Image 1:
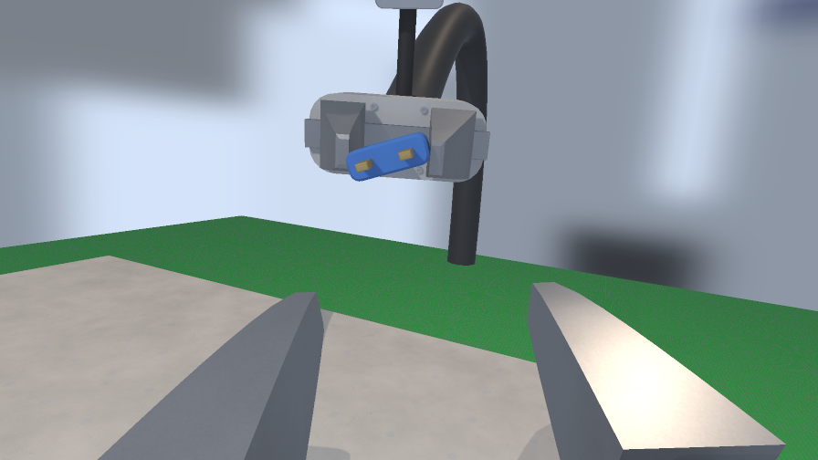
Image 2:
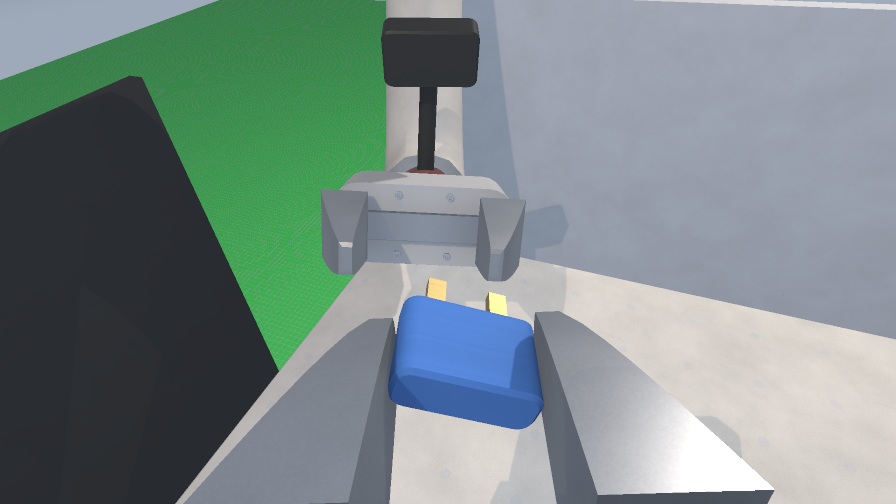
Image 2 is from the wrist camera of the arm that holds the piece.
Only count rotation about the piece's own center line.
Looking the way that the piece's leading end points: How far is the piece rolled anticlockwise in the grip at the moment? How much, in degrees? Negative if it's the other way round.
-19
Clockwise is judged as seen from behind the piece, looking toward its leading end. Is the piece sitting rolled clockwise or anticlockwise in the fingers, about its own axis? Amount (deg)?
Clockwise, 19°
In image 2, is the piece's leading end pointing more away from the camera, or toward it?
Away
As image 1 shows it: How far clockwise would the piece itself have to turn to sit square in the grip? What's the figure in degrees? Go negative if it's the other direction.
19
